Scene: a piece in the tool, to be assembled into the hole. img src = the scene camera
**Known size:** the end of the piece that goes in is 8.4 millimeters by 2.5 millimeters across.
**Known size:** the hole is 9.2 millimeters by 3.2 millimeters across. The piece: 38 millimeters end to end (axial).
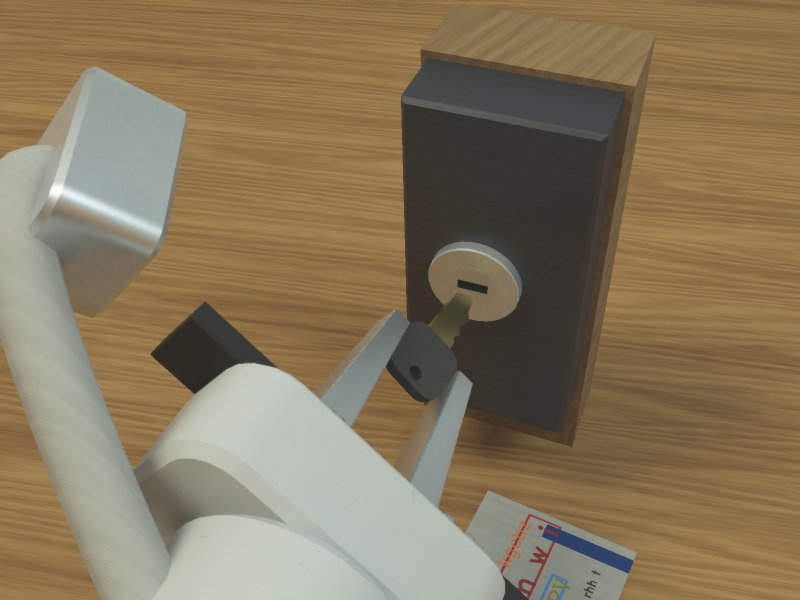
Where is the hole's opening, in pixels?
[472, 286]
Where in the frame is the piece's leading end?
[468, 299]
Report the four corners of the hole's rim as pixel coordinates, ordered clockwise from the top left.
[457, 279], [487, 286], [487, 294], [457, 287]
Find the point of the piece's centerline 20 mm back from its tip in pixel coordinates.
[435, 342]
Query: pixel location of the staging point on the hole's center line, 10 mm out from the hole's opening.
[461, 309]
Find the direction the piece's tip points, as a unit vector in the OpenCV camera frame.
[0.48, -0.58, 0.66]
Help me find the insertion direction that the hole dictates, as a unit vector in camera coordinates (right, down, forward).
[0.36, -0.65, 0.67]
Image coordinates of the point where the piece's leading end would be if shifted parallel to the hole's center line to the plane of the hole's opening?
[475, 284]
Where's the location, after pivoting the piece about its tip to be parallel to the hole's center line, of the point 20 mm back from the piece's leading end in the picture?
[444, 347]
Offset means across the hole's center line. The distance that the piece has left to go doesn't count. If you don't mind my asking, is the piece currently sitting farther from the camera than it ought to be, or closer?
closer
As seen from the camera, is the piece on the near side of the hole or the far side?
near
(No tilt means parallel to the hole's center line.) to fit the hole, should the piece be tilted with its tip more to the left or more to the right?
left
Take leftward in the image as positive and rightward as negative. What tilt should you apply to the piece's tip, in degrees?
8°
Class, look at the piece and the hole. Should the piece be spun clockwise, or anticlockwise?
anticlockwise
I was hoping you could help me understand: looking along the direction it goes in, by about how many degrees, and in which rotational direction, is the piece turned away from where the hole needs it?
41° clockwise
